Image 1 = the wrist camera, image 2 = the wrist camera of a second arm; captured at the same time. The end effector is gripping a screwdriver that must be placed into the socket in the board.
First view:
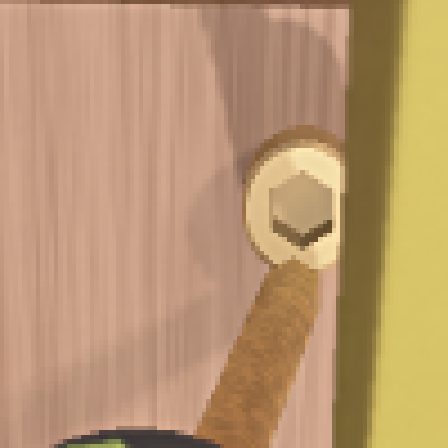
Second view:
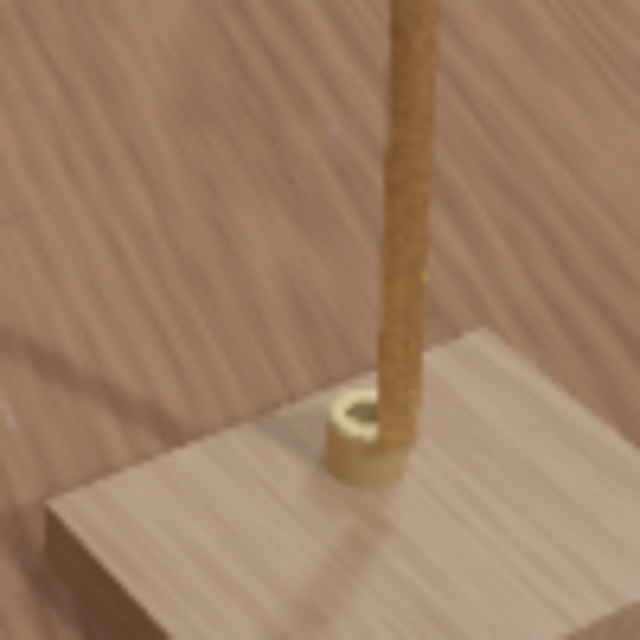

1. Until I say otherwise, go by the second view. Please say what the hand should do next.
Tilt the screwdriver's back end 2.9° right and 2.5° to the far side, pivoting on its tip. Move the screwdriver 2.9 mm left and 4.0 mm to the far side. Then guide it straight in.
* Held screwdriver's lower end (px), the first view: (293, 290)
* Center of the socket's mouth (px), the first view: (302, 210)
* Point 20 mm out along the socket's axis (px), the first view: (297, 271)
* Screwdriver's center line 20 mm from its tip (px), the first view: (266, 356)
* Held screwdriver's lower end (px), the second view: (397, 440)
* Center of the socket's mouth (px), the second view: (370, 413)
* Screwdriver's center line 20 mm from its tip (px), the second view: (404, 274)
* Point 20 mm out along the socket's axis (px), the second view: (387, 244)
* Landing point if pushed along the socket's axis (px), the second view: (397, 442)
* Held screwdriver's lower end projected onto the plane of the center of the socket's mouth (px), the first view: (293, 289)
